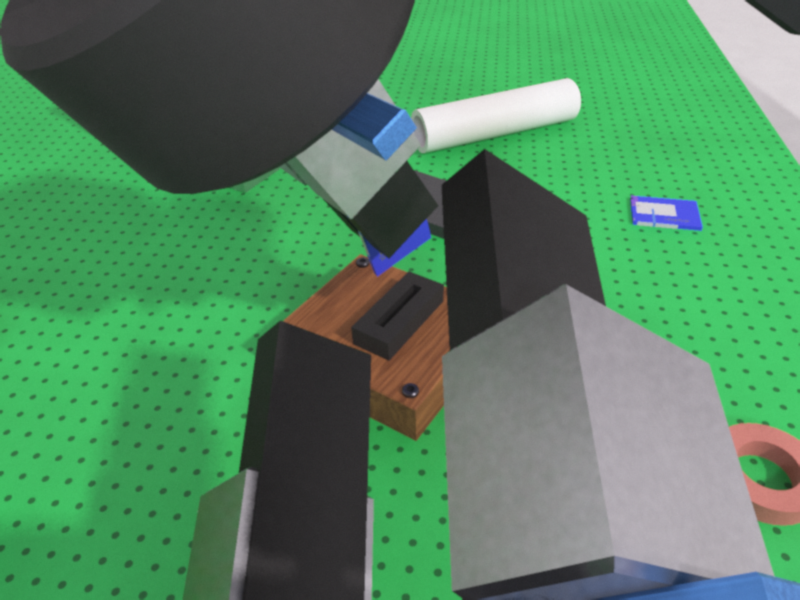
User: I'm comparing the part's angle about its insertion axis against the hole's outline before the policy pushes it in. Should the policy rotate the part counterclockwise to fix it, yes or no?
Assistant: Yes.

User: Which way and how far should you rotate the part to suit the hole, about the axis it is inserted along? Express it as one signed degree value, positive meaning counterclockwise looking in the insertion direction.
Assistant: +22°

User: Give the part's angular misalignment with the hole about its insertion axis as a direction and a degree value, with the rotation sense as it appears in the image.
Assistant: clockwise 22 deg

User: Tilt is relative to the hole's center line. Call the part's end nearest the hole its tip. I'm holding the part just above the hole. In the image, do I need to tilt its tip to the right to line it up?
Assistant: No

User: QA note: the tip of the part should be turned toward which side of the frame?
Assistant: Left

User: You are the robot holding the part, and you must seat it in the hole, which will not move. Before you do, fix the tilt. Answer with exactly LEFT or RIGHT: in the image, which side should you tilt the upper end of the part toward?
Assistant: RIGHT

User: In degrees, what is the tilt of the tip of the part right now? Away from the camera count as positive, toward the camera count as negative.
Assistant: +13°

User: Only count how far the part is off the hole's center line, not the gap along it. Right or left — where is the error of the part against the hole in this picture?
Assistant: Right

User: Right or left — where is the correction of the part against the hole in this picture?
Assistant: Left

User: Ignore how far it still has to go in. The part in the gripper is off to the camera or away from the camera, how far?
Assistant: Away from the camera, 3.3 mm.

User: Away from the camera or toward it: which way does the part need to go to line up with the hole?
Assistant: toward

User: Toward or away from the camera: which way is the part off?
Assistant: Away from the camera
